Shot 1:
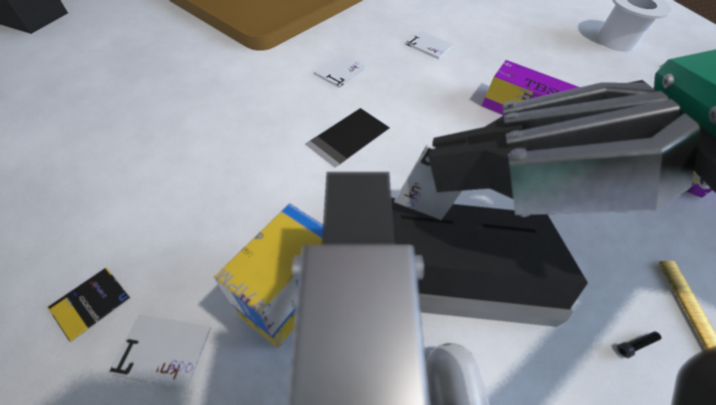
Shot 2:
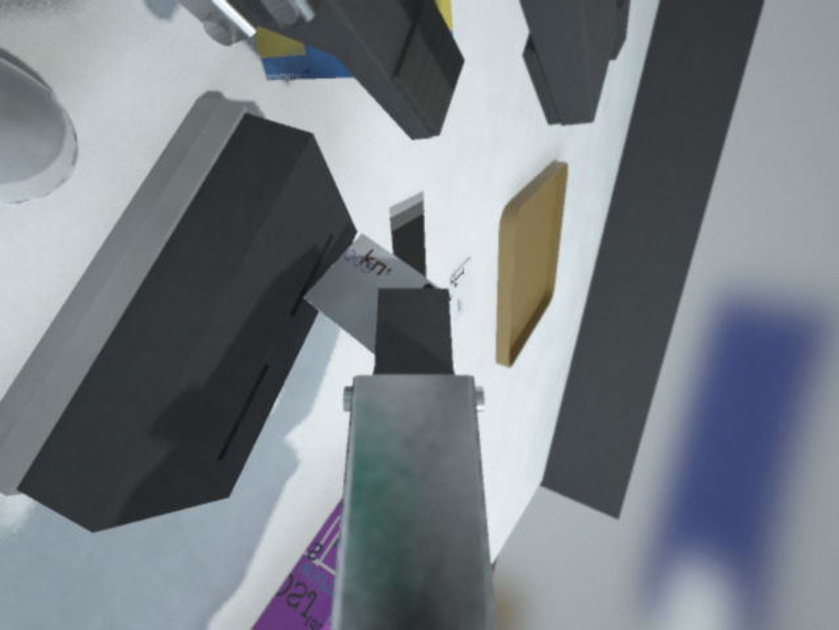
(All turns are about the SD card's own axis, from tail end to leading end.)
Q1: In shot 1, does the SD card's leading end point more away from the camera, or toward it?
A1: away
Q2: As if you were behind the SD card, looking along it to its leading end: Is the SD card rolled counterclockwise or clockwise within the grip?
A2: counterclockwise
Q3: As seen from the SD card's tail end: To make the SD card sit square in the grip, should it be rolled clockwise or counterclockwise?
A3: clockwise
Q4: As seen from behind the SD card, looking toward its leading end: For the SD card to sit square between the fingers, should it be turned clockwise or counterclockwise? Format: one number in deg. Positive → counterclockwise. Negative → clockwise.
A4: -10
